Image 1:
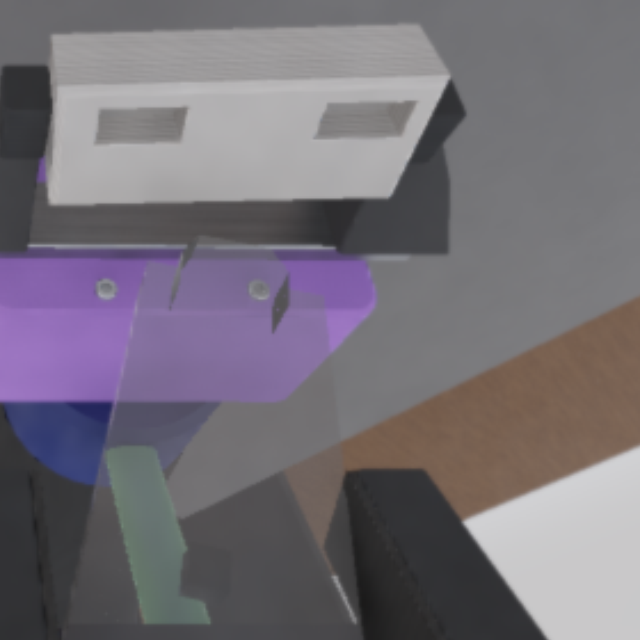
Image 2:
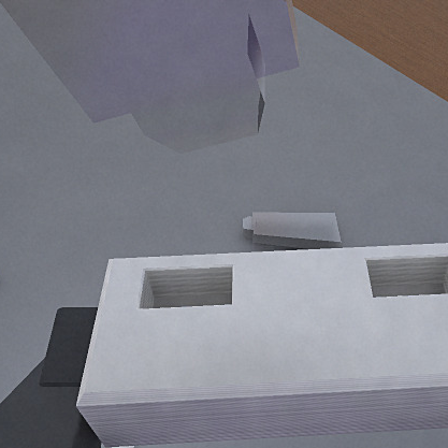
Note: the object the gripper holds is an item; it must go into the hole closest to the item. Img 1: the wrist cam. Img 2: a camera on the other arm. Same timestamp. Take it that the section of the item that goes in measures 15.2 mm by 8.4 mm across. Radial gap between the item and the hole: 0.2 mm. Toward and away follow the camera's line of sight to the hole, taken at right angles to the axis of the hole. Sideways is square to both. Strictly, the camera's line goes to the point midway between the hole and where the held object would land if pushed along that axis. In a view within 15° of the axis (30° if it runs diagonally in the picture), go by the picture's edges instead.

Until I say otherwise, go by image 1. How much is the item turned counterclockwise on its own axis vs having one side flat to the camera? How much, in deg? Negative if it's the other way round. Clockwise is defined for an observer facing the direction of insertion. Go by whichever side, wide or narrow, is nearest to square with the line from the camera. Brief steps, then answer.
Across its tip, its midline runs from (195, 245) to (264, 259)
Square to the camera, that would run from (195, 249) to (265, 255)
So it's rolled about 11° clockwise
=> -11
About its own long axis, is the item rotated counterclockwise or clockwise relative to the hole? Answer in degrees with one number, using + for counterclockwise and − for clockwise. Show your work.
Across its tip, its midline runs from (195, 245) to (264, 259)
Matched to the hole, that would run from (195, 246) to (265, 258)
So it's rolled about 2° clockwise
=> -2
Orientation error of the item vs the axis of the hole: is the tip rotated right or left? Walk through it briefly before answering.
Tip at (230, 252)
50 mm back along its center line: (209, 589)
If it were straight, that would be at (327, 596)
The difference has a component of 114.0 px left
At about 8.96 px/mm, that's 114.0 / 8.96 = 12.7 mm
Its tail end leans asin(12.7 / 50) = 15° that way, so its tip points right
=> right
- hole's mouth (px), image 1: (141, 127)
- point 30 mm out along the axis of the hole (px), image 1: (170, 260)
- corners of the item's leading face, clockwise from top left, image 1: (199, 234), (270, 248), (259, 270), (191, 256)
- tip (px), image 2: (219, 130)
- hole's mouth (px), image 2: (187, 286)
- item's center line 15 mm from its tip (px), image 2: (166, 11)
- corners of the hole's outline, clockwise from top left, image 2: (144, 269), (232, 265), (231, 303), (138, 307)
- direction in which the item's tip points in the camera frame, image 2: [0.26, 0.54, 0.80]
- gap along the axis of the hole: 29.0 mm
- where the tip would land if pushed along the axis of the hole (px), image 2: (240, 281)
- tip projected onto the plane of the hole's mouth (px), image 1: (193, 124)
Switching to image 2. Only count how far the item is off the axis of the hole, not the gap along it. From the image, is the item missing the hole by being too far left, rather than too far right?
No
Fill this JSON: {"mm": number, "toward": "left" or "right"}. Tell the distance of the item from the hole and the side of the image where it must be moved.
{"mm": 9.1, "toward": "left"}
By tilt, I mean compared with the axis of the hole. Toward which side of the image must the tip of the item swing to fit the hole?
Left
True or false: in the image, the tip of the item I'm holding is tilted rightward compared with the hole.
True
